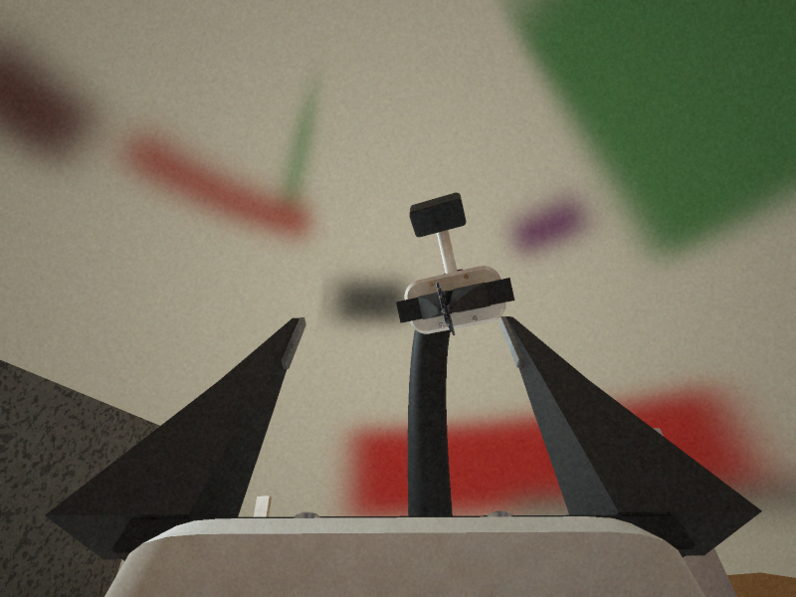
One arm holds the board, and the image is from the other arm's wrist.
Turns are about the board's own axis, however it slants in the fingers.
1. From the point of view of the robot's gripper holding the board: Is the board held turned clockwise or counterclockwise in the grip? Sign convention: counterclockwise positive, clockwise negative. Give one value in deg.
-4
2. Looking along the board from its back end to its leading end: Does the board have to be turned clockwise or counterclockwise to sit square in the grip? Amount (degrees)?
counterclockwise, 4°
